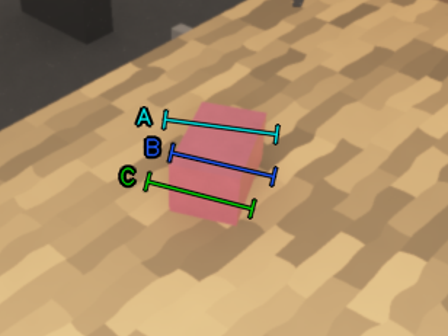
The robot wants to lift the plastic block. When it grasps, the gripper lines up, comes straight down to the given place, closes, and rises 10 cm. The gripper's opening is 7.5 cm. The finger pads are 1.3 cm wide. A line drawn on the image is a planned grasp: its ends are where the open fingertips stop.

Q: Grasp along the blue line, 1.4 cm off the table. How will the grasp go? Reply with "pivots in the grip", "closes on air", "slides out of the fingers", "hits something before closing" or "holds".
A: holds
